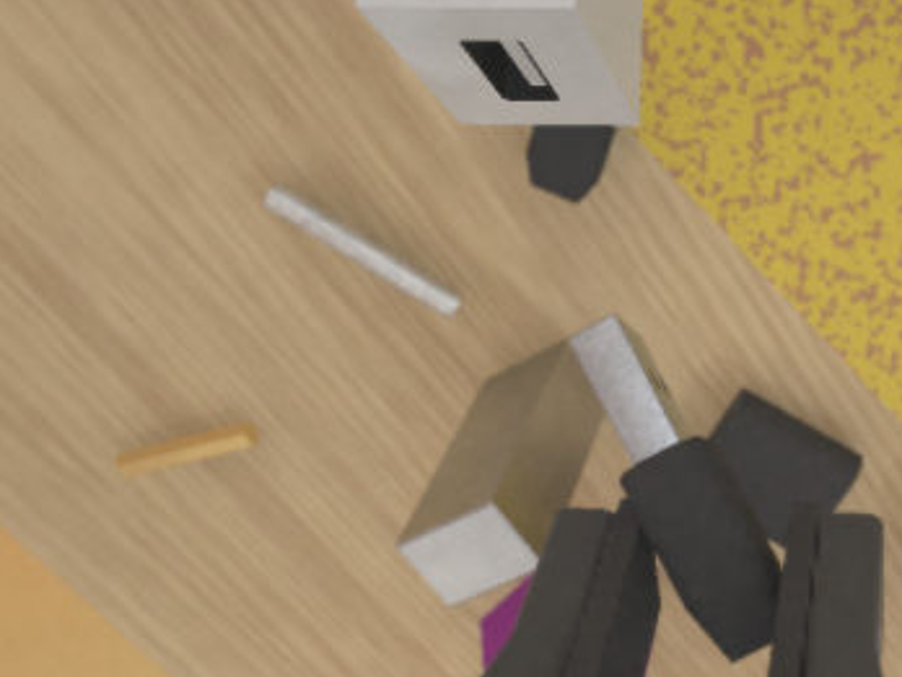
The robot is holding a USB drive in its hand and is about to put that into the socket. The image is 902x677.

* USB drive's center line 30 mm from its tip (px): (765, 645)
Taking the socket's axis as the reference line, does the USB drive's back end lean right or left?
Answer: right
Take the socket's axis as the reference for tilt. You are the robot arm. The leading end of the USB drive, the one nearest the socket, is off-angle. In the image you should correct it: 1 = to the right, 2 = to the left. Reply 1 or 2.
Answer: 1
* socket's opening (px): (512, 72)
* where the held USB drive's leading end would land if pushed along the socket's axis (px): (611, 94)
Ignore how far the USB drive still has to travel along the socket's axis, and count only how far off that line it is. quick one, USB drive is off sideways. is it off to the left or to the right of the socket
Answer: to the right
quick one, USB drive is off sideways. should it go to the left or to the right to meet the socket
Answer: to the left
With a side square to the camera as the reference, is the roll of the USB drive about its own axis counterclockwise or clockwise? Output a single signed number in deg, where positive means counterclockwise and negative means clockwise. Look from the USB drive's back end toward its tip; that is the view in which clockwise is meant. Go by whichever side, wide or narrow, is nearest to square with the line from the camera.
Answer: +6
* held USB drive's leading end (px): (606, 336)
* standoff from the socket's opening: 21.0 mm
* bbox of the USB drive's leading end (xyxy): [566, 311, 641, 358]
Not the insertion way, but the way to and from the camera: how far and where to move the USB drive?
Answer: 2.6 mm closer to the camera
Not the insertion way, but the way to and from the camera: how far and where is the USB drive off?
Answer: 2.6 mm too far from the camera
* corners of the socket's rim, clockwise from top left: (456, 39), (521, 40), (562, 101), (503, 100)
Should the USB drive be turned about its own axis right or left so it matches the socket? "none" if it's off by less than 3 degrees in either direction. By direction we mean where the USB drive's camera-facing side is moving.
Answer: none
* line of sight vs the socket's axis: 69 degrees
